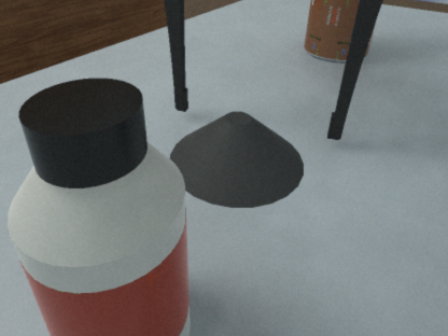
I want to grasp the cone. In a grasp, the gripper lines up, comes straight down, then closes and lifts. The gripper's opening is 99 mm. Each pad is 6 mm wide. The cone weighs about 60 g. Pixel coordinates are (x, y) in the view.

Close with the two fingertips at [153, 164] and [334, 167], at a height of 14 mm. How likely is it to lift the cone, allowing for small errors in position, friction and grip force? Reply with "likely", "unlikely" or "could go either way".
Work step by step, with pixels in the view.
Way in: clear.
The fingers overlap it by 3 mm from their tips.
They meet a corner or a slope.
That's too steep for friction to hold.
Answer: unlikely
